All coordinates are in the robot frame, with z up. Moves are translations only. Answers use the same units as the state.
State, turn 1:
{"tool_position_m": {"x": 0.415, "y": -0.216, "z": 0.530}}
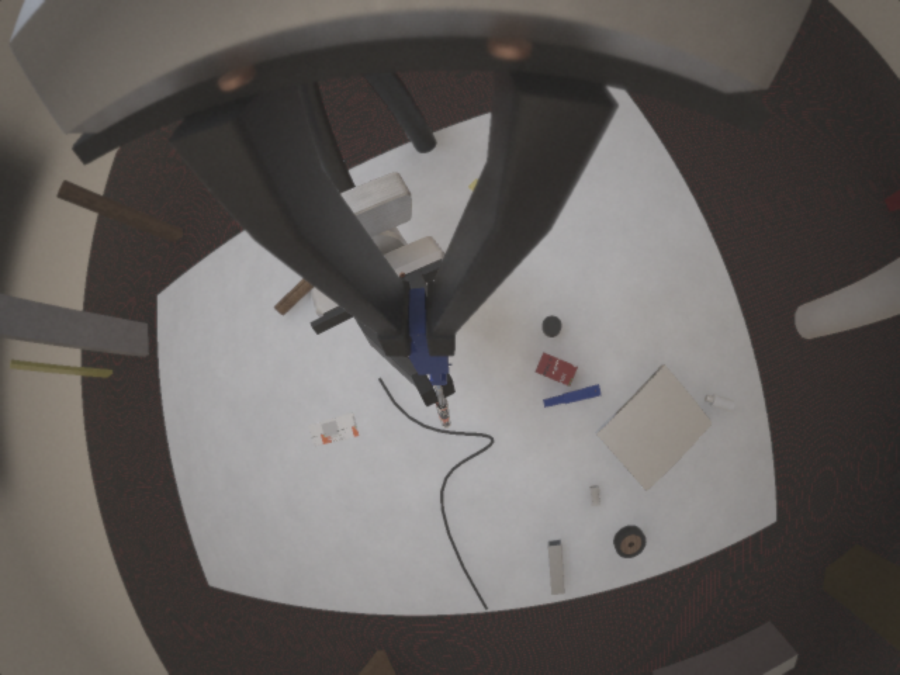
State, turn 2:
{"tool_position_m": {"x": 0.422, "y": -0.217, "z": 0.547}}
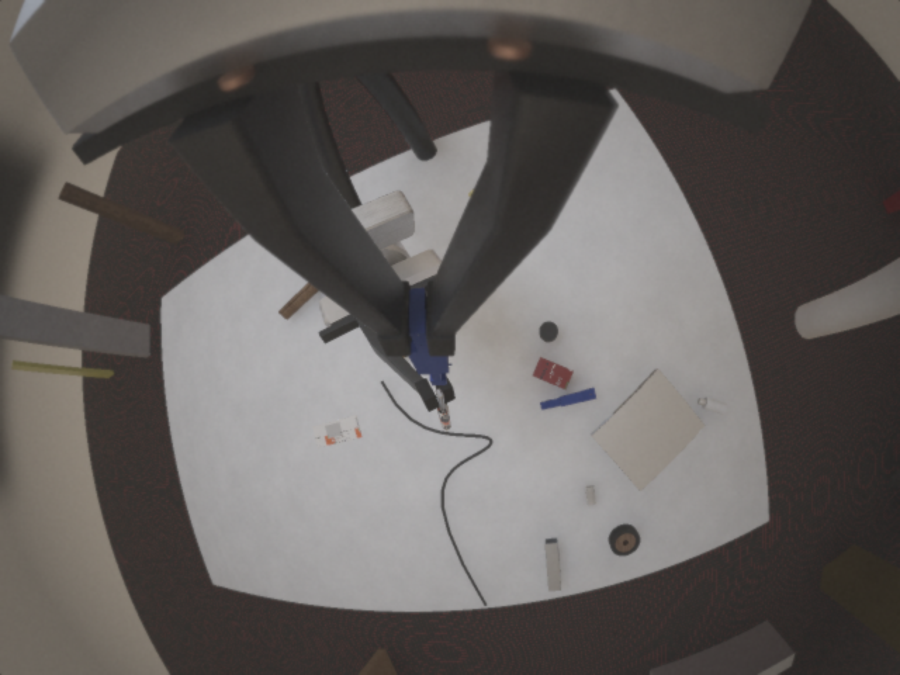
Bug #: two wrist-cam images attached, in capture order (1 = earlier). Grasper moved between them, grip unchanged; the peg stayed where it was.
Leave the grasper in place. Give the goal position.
{"x": 0.422, "y": -0.217, "z": 0.547}
